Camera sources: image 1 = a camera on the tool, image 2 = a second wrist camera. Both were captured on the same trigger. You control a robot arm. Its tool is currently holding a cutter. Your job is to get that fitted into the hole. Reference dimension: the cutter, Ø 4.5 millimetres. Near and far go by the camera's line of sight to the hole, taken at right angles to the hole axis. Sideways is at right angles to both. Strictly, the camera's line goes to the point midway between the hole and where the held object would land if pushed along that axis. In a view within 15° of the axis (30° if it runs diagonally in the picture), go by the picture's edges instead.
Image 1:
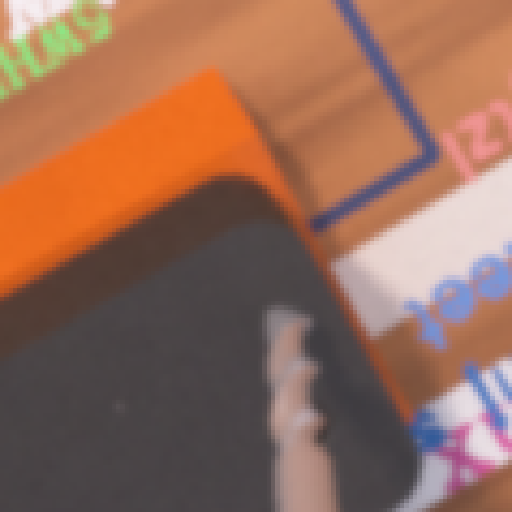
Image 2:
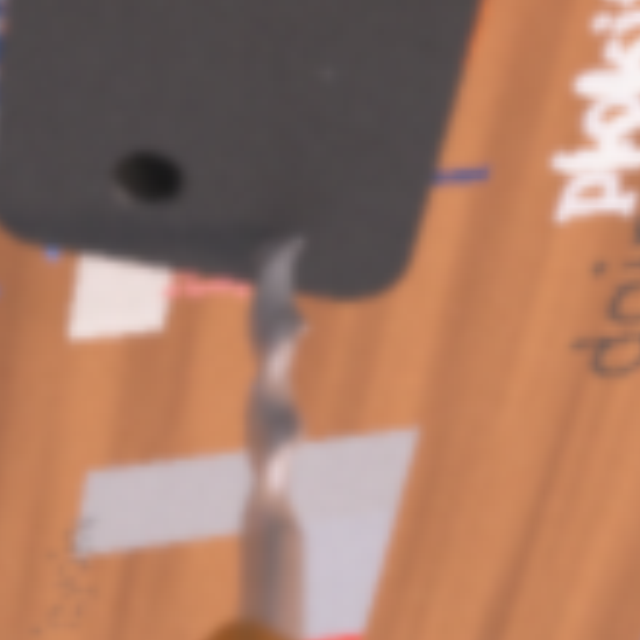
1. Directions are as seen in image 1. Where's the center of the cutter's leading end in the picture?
[288, 320]
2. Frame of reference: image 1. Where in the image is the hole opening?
[302, 430]
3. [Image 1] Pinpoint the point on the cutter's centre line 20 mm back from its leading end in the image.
[296, 403]
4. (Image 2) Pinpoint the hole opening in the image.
[147, 181]
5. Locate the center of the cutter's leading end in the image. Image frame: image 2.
[278, 248]
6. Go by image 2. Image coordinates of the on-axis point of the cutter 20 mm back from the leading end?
[274, 421]
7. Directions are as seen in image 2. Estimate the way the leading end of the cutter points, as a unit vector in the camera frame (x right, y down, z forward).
[0.03, -0.41, 0.91]
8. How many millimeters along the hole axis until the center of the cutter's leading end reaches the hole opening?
0.4 mm
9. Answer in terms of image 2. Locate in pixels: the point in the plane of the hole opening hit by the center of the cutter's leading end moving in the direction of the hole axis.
[278, 244]
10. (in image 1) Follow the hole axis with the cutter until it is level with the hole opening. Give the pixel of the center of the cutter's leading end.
[287, 318]
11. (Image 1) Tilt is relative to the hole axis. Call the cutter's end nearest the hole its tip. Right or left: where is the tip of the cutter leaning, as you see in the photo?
right
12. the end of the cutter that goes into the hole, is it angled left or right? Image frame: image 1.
right
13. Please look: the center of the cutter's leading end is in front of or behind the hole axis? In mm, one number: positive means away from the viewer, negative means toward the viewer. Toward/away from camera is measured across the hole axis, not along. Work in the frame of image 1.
-11.3
